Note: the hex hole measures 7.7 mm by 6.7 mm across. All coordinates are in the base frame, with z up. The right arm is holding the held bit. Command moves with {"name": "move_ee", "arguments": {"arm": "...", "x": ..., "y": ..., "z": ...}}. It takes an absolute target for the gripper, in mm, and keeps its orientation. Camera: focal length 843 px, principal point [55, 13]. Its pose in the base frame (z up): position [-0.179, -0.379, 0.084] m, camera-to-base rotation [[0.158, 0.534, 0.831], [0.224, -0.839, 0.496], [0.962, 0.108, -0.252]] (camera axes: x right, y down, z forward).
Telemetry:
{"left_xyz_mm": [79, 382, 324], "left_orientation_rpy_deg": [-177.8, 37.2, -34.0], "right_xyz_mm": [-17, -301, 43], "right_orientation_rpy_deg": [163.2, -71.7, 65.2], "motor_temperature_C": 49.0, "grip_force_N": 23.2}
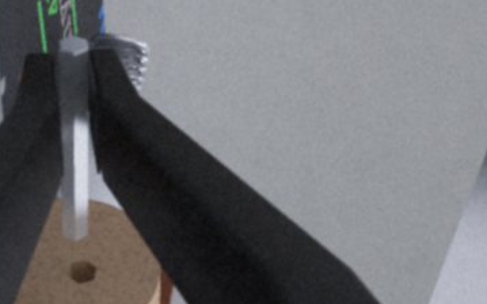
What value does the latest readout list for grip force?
23.2 N
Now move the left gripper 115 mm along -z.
{"name": "move_ee", "arguments": {"arm": "left", "x": 79, "y": 382, "z": 209}}
